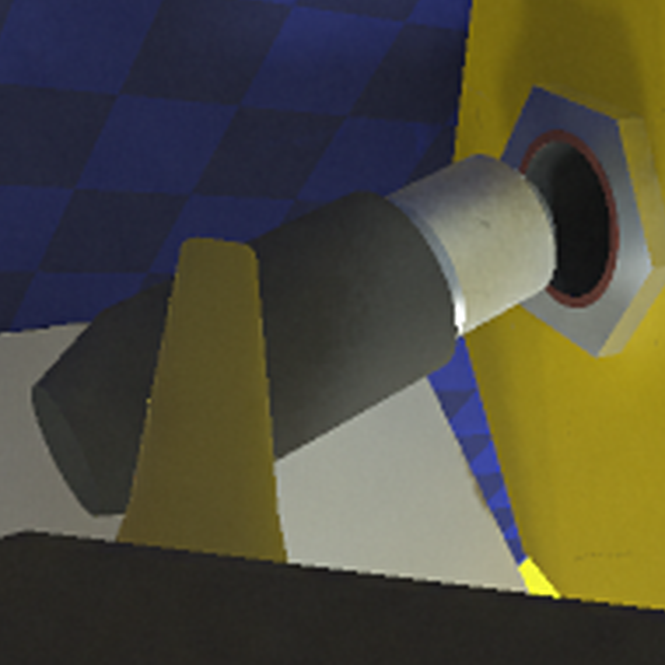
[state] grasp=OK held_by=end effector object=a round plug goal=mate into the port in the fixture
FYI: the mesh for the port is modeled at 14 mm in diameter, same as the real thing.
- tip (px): (518, 215)
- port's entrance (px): (564, 219)
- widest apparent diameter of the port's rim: 157 px
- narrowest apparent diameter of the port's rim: 87 px
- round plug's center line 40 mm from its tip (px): (119, 422)
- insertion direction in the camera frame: [0.92, -0.12, 0.37]
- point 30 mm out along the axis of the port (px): (248, 267)
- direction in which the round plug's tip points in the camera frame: [0.82, -0.38, 0.44]
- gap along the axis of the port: 4.2 mm
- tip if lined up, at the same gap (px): (523, 225)
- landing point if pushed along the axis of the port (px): (559, 209)

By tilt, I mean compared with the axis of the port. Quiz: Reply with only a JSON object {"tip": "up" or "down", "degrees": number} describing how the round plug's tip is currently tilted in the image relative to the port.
{"tip": "up", "degrees": 15.7}

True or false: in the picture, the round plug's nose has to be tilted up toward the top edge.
False

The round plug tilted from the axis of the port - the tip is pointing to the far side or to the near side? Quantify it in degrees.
far side, 4.2 degrees

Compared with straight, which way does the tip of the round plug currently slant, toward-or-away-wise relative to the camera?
Away from the camera
